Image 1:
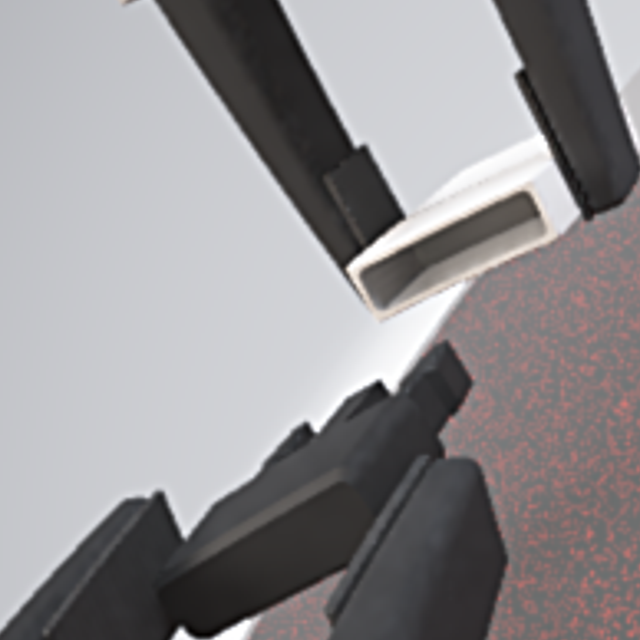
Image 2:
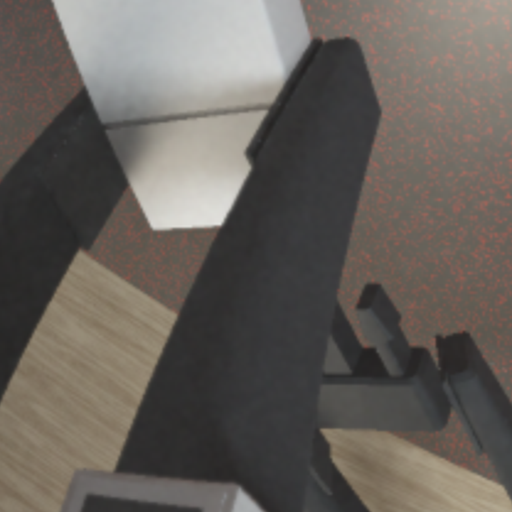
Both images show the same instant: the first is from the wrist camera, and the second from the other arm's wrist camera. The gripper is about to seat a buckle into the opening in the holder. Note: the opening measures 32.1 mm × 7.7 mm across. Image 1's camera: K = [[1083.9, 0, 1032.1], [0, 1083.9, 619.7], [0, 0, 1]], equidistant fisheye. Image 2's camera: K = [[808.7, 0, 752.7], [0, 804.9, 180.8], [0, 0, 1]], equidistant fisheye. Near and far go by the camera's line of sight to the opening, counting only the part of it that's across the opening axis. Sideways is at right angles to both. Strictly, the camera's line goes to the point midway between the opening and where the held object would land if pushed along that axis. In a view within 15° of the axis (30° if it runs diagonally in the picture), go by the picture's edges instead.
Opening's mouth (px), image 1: (448, 252)
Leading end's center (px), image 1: (379, 406)
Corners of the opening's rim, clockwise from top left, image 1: (355, 272), (528, 186), (550, 234), (378, 315)
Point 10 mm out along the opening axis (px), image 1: (420, 279)
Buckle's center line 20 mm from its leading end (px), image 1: (314, 491)
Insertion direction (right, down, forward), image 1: [-0.07, -0.64, 0.77]
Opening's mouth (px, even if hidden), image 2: (249, 204)
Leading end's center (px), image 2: (309, 297)
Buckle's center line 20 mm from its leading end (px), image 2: (349, 369)
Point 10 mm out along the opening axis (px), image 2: (272, 254)
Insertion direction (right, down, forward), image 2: [-0.01, -0.80, -0.60]
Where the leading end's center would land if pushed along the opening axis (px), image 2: (253, 171)
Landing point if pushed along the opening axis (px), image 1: (457, 313)
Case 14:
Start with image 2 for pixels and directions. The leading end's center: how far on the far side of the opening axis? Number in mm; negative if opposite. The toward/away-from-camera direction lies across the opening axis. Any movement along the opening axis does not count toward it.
+9.2
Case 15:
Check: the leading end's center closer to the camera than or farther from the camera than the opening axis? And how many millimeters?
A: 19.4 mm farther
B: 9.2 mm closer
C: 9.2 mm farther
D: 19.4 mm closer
C
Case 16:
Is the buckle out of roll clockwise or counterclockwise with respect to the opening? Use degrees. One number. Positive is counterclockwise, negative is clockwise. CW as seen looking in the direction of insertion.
+3
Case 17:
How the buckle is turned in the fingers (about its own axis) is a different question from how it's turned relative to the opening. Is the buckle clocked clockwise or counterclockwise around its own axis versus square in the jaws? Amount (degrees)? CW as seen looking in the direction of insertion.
19 degrees counterclockwise
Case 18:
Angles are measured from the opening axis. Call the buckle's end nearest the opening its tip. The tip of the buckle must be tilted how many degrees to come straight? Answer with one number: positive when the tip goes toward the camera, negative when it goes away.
+2°
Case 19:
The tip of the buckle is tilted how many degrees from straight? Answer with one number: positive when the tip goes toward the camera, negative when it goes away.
-2°
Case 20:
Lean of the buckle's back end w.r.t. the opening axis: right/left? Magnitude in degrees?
2 degrees right
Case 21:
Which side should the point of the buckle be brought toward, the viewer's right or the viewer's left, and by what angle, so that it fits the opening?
The viewer's right, 2°
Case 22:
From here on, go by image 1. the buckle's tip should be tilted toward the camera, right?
yes
